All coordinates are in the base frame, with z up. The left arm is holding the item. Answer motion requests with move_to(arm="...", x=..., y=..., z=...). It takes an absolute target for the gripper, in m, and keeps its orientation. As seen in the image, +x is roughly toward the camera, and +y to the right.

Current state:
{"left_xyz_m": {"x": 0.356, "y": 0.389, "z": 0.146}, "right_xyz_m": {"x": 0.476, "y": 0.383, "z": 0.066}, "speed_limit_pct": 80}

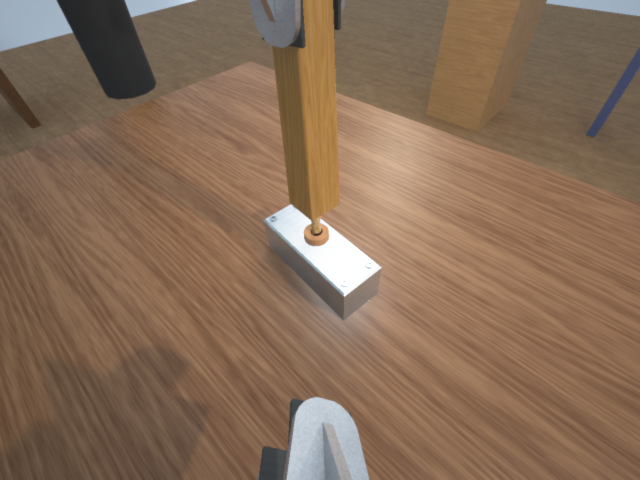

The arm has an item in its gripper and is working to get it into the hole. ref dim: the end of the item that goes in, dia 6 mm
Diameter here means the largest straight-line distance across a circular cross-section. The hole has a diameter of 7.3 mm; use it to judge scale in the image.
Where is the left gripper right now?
{"x": 0.356, "y": 0.389, "z": 0.146}

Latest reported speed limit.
80%
